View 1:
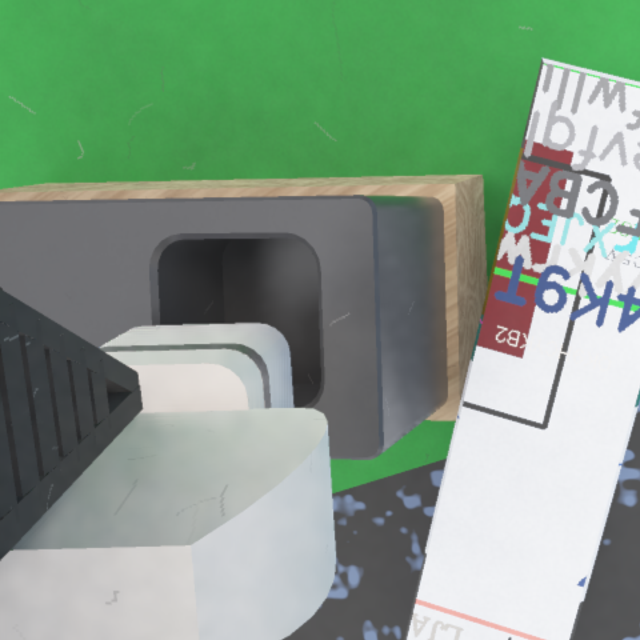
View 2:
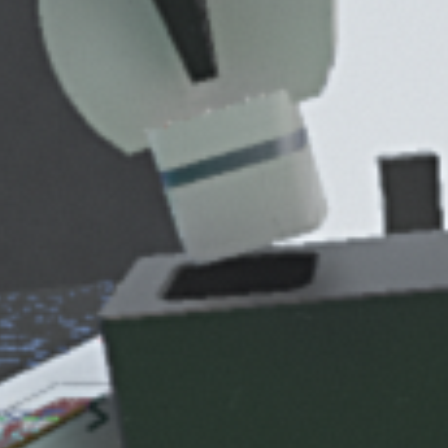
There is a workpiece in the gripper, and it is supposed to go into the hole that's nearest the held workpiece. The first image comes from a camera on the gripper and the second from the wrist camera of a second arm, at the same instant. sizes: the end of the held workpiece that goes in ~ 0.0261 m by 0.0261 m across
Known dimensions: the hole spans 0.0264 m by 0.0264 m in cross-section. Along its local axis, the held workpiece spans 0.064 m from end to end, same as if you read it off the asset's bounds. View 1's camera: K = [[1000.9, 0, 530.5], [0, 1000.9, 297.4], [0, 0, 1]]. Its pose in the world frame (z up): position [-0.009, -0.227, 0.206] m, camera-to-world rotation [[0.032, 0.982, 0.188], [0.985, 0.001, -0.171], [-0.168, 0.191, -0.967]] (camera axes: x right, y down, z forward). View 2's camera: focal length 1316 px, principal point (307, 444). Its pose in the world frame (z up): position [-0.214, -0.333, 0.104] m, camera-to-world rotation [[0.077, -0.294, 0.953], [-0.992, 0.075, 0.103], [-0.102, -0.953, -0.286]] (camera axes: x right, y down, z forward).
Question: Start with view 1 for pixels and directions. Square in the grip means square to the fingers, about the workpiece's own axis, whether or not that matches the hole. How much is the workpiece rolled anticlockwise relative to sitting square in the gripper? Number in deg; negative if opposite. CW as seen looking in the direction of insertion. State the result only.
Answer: -0.7
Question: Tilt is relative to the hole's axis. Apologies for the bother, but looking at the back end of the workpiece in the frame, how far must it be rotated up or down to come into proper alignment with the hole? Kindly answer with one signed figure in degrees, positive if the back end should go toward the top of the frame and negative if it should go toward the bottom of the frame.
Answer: +8.4°
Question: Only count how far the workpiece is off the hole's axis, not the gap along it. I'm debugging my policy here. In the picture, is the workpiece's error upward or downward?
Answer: Downward
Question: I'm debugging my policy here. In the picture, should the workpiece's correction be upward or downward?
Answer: Upward
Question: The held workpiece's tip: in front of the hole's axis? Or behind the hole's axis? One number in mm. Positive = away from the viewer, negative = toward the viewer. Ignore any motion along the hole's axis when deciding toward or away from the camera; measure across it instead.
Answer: 7
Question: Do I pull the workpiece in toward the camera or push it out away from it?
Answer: Pull it in toward the camera, 7 mm.
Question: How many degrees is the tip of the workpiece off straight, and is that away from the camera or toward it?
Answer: 8.3°, away from the camera
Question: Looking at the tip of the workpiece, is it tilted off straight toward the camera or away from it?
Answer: Away
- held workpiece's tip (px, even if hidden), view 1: (209, 406)
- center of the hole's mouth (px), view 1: (236, 324)
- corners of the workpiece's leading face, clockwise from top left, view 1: (120, 329), (285, 324), (296, 481), (136, 485)
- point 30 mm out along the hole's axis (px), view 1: (125, 353)
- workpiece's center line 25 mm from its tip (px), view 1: (151, 463)
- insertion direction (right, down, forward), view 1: [0.17, -0.09, 0.98]
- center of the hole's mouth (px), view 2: (239, 274)
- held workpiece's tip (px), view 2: (261, 239)
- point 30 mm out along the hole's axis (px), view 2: (217, 107)
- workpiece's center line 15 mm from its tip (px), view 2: (238, 162)
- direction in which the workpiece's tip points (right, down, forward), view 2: [0.28, 0.92, 0.26]
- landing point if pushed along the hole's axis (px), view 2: (263, 256)
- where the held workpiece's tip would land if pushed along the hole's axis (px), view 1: (220, 402)
